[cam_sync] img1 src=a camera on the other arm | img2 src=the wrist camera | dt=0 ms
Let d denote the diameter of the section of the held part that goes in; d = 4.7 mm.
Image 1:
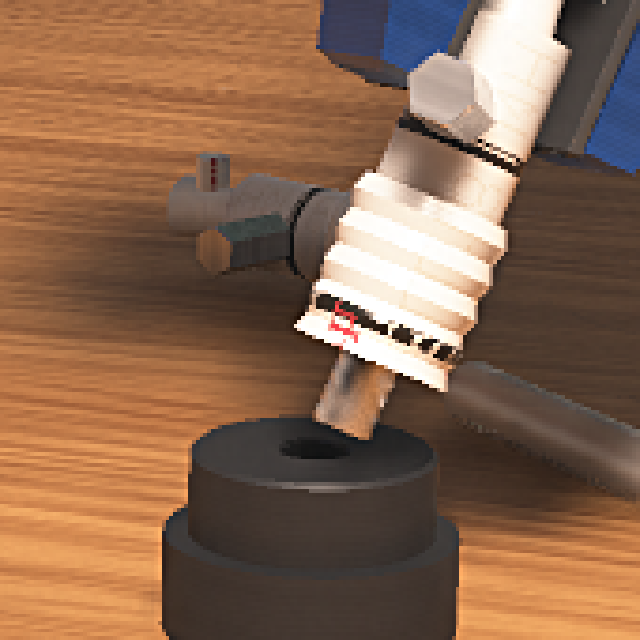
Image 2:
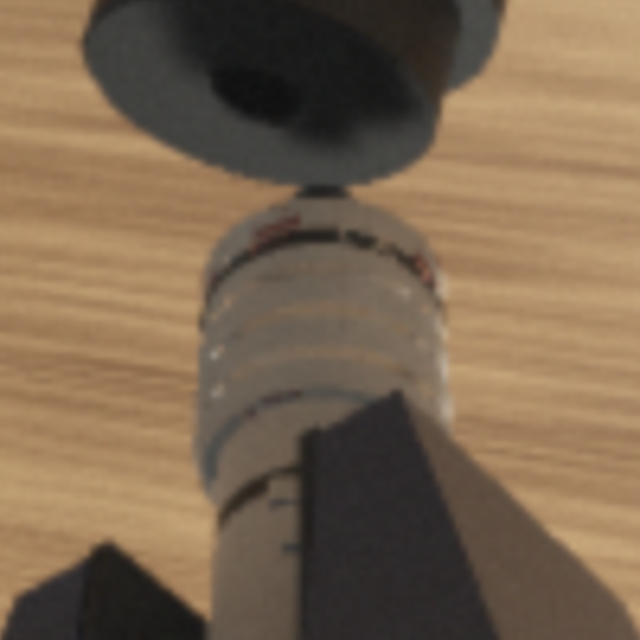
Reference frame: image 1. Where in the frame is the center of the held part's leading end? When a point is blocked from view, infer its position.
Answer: (340, 429)
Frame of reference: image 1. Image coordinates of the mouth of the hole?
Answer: (314, 449)
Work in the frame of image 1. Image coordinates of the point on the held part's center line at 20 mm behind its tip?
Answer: (442, 187)
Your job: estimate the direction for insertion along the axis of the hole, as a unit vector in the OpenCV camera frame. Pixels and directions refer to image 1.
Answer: [-0.04, 0.94, 0.33]
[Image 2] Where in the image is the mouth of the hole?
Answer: (255, 97)
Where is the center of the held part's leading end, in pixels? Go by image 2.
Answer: (322, 216)
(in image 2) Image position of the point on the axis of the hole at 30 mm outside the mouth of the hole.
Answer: (94, 631)
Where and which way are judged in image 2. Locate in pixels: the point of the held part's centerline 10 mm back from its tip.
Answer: (322, 345)
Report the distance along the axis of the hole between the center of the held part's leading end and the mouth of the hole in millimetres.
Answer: 3.5 mm
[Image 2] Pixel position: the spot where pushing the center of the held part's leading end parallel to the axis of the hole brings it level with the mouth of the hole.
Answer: (338, 160)
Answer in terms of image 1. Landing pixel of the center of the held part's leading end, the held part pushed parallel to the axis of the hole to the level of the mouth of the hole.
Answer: (339, 473)
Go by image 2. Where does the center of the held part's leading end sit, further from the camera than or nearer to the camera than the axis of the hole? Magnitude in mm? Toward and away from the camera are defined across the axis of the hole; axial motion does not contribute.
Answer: 4.3 mm further
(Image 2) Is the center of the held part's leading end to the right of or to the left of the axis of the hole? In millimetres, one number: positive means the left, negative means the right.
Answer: -5.2
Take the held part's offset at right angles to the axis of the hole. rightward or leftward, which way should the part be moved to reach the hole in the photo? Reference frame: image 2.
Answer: leftward
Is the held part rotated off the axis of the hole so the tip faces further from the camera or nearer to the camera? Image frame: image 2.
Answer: Further
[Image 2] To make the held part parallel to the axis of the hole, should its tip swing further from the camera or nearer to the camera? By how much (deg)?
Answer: 24° nearer
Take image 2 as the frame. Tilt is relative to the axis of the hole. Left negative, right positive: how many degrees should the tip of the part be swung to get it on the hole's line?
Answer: 10°
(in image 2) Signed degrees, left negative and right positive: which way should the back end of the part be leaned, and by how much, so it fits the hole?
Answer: -10°
